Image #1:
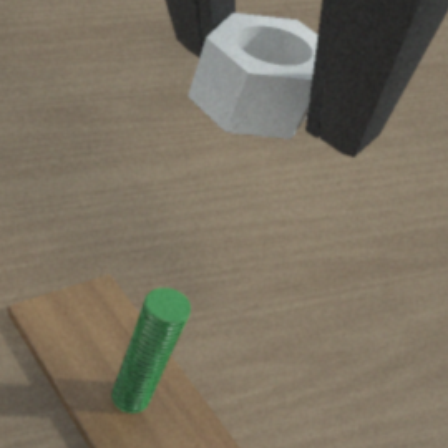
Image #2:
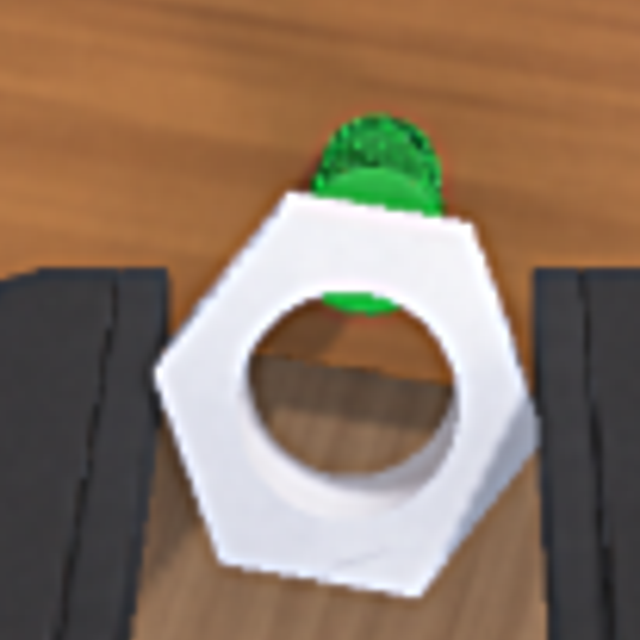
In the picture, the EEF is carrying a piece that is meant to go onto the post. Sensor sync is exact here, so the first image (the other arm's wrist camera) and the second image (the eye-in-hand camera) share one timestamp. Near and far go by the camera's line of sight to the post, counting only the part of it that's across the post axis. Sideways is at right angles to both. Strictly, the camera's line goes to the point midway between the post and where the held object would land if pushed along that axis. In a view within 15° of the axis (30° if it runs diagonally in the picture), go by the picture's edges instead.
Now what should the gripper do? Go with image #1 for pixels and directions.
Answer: It's lined up and straight, so guide it straight on.
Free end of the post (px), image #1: [168, 303]
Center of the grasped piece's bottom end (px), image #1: [249, 105]
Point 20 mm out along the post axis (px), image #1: [199, 227]
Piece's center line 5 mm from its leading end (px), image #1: [263, 71]
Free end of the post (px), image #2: [370, 242]
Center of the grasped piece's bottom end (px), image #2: [352, 369]
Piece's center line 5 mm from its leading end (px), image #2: [350, 389]
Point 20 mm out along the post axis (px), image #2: [363, 292]
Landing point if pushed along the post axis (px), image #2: [370, 241]
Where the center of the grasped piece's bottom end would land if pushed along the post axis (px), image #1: [168, 303]
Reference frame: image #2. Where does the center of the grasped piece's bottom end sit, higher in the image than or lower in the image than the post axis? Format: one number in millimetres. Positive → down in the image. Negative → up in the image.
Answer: -0.1
